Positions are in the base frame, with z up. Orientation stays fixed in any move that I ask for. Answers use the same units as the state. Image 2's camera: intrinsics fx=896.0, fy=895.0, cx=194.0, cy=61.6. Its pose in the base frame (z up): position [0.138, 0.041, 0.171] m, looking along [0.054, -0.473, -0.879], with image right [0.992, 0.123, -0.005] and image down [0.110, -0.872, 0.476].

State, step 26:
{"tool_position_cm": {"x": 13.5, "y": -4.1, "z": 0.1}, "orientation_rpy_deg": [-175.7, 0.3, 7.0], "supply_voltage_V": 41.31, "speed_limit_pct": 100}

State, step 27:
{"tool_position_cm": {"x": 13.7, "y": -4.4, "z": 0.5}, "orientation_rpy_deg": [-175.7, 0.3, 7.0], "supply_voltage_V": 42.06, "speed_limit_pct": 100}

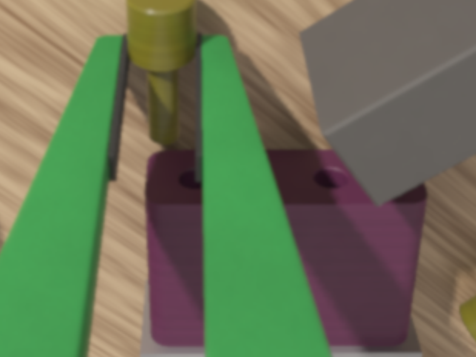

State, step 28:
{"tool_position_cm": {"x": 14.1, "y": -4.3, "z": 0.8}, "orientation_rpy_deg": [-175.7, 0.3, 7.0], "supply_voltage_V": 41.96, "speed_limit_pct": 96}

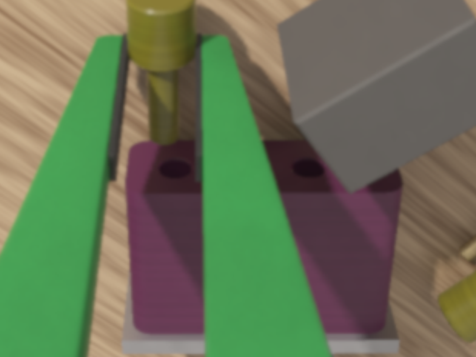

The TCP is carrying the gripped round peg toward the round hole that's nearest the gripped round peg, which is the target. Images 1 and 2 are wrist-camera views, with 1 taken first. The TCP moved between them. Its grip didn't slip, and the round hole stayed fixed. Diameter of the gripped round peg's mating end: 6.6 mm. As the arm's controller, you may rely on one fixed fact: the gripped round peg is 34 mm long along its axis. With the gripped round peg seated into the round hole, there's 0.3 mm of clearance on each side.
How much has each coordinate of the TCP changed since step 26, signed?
{"x": 0.6, "y": -0.2, "z": 0.7}
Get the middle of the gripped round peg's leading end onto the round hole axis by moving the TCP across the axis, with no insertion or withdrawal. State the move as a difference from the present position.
{"x": 0.2, "y": 0.0, "z": 0.2}
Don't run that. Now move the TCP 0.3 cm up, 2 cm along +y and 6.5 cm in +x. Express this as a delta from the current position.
{"x": 6.5, "y": 2.0, "z": 0.3}
